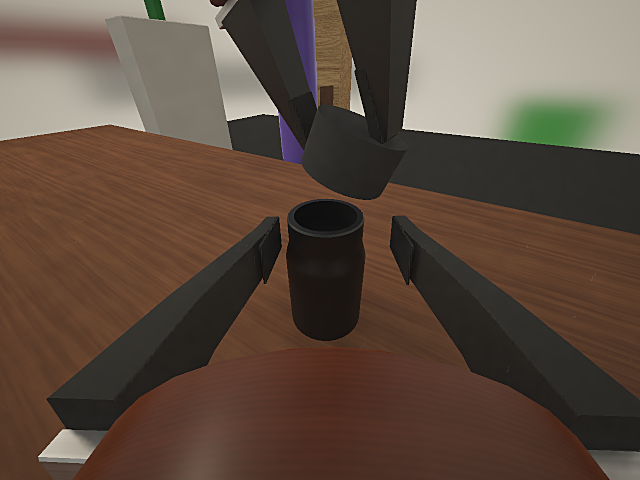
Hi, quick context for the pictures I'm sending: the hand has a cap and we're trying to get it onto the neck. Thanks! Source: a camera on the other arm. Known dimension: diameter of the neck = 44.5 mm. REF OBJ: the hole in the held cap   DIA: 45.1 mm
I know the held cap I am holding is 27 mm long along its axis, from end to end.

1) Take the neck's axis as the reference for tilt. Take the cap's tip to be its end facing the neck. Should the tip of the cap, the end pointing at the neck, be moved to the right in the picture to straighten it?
Yes

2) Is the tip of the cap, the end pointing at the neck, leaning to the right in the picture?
No

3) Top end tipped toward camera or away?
toward

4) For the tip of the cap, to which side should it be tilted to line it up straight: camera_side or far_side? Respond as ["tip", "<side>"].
["tip", "camera_side"]

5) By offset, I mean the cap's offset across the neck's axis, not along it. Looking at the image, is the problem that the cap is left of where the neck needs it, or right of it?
It's right of it.

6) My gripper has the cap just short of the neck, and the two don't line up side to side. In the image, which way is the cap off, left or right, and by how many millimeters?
Right, 9.1 mm

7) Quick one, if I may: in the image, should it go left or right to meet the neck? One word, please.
left

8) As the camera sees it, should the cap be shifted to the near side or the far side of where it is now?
the near side
